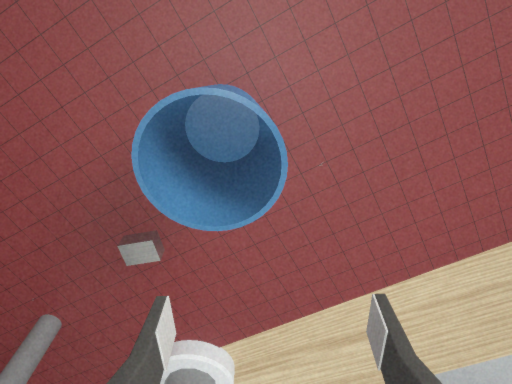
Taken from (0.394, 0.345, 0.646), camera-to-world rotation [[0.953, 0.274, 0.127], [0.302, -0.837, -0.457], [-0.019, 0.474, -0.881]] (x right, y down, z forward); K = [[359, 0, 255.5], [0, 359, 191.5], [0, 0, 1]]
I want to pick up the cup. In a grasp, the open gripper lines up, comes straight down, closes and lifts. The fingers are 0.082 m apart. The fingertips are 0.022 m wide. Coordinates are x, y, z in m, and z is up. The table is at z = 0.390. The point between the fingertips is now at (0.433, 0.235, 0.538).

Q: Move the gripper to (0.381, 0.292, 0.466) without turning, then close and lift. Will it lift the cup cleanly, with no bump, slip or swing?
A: No

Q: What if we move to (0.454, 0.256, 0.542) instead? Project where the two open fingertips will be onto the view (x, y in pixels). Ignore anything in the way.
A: (232, 299) and (445, 297)

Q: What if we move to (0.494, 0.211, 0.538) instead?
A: (289, 379) and (465, 378)

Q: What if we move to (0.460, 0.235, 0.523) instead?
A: (236, 303) and (413, 301)

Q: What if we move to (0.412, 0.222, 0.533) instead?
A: (122, 315) and (308, 314)
